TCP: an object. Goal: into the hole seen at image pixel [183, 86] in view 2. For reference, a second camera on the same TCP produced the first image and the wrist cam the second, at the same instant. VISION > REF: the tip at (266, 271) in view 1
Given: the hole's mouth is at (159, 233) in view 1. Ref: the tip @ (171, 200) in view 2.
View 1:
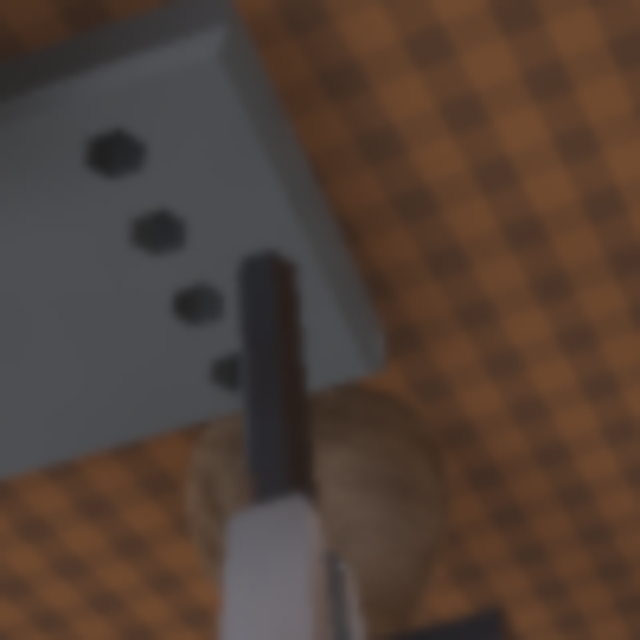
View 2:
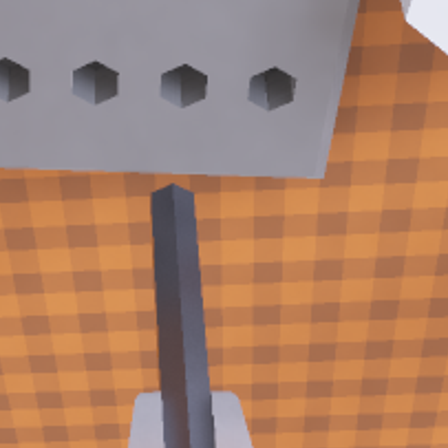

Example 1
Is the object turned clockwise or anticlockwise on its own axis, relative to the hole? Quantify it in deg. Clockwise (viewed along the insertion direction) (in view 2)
2° anticlockwise
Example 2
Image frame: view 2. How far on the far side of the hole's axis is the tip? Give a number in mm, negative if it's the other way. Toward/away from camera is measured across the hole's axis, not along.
11.5
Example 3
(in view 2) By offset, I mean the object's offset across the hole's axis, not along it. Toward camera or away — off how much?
11.5 mm away from the camera.
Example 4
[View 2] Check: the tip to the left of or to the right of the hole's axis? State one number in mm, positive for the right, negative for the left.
-2.1
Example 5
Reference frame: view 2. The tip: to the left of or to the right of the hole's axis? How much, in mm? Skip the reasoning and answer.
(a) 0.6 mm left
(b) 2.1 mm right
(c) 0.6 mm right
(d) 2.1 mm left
d
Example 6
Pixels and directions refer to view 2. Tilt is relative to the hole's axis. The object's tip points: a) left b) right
a
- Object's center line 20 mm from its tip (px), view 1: (275, 406)
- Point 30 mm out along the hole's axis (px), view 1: (160, 434)
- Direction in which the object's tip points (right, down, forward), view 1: [-0.02, -0.78, 0.62]
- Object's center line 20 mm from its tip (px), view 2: (178, 303)
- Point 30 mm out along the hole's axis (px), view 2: (188, 234)
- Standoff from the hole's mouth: 10.0 mm
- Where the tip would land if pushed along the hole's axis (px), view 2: (170, 154)
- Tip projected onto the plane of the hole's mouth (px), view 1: (261, 209)
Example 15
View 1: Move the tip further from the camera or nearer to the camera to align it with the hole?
Further
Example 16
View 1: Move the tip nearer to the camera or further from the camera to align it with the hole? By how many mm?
3.0 mm further
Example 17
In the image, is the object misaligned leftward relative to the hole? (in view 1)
No
